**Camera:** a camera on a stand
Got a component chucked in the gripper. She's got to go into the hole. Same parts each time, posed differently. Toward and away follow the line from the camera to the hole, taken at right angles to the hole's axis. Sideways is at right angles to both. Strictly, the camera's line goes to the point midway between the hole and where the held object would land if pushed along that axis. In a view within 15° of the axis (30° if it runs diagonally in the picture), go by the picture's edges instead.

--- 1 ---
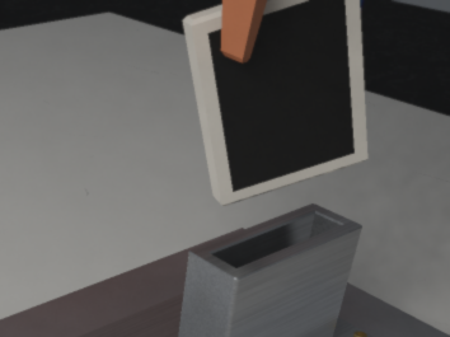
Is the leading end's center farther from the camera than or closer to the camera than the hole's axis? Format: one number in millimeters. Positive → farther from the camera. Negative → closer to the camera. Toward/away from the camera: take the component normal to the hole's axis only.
8.7

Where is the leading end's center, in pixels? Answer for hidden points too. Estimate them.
(289,180)

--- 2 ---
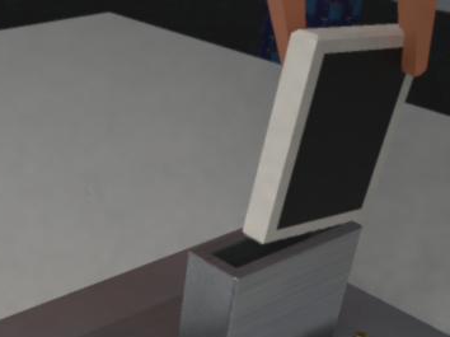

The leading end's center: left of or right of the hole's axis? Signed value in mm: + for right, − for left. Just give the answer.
8.3

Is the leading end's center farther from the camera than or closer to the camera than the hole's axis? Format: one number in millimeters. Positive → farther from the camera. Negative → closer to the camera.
-7.0

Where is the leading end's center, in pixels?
(305,227)

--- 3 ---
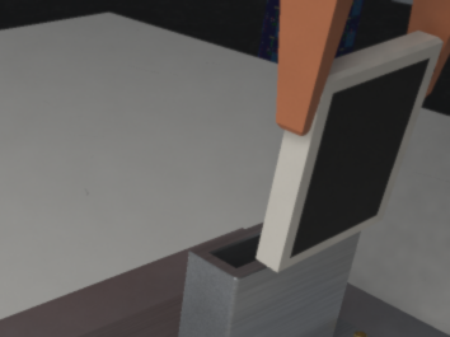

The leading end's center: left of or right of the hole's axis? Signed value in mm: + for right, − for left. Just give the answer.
13.9

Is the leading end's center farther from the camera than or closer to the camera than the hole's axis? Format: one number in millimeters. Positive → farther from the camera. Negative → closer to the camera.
-10.7

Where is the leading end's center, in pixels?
(320,241)

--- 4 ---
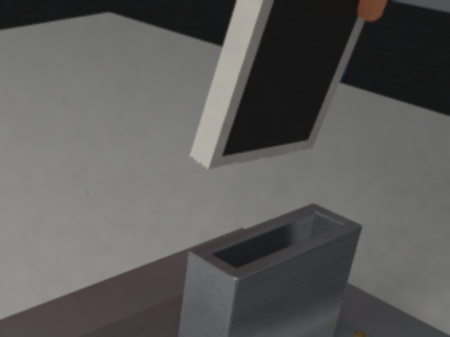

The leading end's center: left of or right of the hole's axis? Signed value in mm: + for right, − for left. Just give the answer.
-14.0

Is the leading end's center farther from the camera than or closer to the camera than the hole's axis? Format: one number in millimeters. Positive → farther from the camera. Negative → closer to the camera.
6.2

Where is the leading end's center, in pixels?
(252,154)

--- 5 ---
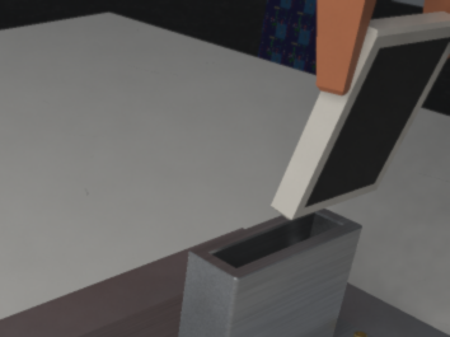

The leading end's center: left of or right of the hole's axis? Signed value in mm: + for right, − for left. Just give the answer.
12.8

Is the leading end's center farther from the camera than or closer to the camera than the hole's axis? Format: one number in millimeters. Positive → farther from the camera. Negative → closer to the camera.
13.3

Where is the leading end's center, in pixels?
(324,200)

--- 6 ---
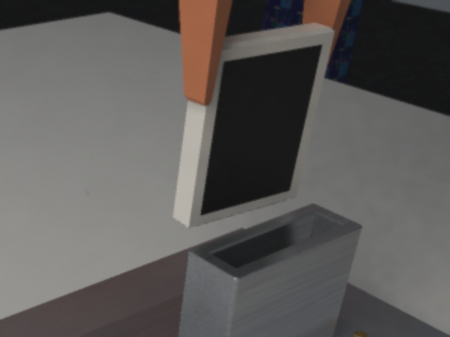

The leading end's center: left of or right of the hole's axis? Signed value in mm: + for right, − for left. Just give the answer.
-16.9

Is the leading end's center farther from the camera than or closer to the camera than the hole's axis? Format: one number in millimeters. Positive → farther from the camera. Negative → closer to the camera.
15.1

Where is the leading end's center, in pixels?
(235,209)

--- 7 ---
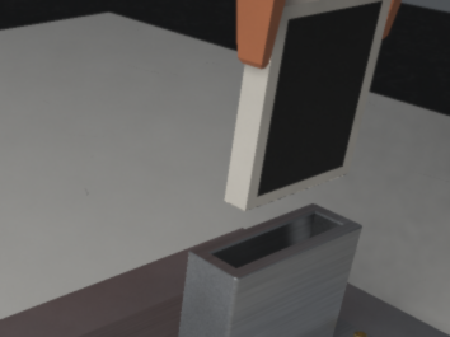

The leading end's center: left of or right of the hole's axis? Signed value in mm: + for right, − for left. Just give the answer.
0.0

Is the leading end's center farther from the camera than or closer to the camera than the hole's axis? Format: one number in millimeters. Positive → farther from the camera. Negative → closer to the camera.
0.0

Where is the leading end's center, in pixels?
(288,189)
